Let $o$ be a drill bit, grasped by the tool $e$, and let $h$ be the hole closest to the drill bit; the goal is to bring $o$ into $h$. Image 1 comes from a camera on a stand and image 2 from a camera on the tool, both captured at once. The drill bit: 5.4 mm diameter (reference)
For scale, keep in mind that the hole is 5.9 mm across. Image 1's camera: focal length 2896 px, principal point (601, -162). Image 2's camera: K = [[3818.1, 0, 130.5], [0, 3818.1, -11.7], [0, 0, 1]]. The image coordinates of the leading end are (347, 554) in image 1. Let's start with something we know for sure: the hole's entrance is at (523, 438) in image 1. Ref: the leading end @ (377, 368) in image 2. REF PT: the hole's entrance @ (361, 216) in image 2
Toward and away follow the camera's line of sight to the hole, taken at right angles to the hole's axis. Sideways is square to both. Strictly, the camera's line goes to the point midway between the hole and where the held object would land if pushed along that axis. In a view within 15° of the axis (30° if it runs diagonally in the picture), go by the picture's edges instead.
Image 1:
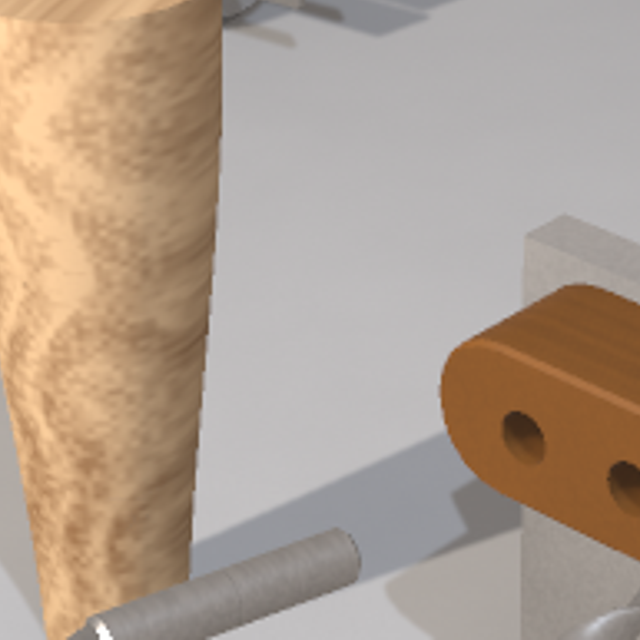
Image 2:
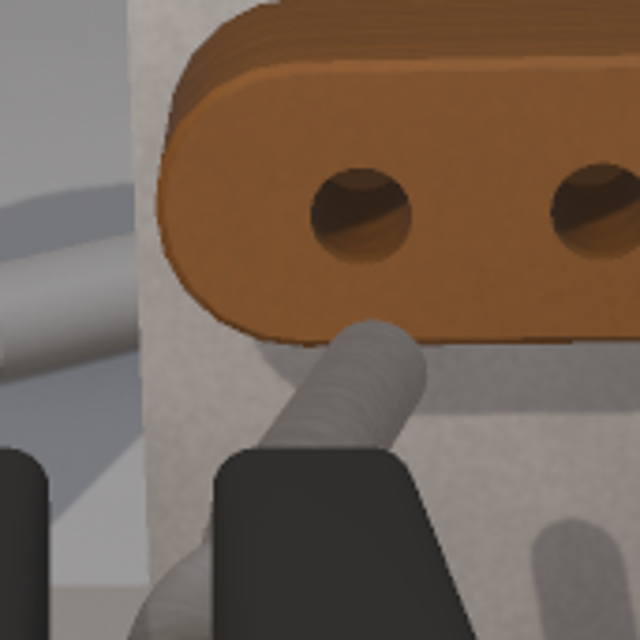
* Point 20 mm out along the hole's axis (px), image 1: (384, 523)
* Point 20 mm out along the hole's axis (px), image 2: (360, 328)
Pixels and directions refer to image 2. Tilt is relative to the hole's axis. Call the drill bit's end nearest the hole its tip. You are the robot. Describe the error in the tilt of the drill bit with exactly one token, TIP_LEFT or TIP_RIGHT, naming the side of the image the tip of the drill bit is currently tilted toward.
TIP_RIGHT
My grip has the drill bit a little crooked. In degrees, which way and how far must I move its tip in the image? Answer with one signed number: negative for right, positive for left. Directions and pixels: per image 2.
11°
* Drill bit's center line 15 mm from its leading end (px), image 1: (209, 605)
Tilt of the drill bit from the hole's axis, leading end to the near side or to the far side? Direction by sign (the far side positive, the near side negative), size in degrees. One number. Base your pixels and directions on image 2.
3
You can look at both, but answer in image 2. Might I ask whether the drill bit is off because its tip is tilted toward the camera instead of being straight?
No
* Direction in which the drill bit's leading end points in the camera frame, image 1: [0.78, -0.16, 0.61]
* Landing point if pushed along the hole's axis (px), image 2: (376, 218)
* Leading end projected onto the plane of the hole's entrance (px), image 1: (530, 443)
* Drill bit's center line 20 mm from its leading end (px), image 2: (295, 490)
